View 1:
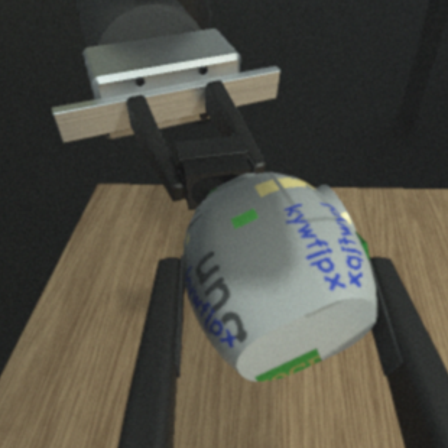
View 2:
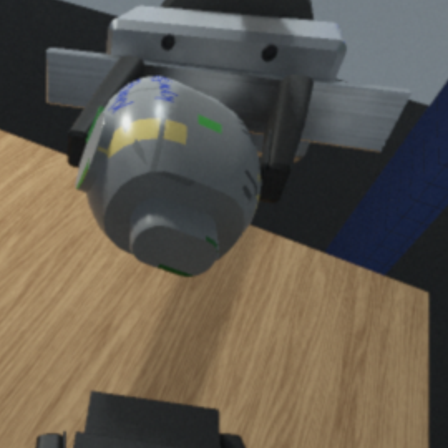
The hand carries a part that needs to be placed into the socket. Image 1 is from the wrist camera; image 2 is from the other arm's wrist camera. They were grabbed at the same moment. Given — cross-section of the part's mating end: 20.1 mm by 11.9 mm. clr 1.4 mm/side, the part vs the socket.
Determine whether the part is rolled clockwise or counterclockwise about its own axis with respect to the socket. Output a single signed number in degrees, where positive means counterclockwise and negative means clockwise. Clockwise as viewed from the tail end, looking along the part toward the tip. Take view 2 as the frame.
+21

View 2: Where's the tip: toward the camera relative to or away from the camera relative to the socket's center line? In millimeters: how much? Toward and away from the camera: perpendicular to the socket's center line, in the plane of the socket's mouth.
toward, 22.2 mm

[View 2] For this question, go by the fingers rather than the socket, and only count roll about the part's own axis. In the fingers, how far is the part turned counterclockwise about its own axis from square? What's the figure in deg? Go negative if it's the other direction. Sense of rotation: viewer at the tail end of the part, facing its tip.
+22

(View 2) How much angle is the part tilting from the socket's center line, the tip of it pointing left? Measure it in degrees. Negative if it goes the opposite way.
-4

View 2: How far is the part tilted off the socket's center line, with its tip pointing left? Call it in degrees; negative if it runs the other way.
-4
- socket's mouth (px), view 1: (218, 190)
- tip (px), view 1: (234, 193)
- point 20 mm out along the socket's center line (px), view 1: (229, 222)
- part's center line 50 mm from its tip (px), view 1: (304, 334)
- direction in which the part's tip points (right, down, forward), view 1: [-0.27, -0.60, 0.75]
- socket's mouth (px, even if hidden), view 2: (148, 419)
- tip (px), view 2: (174, 252)
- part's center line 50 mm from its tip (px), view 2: (167, 133)
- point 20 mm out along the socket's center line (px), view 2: (153, 347)
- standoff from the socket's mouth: 29.9 mm
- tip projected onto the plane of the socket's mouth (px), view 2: (168, 365)
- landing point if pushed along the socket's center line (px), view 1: (216, 144)
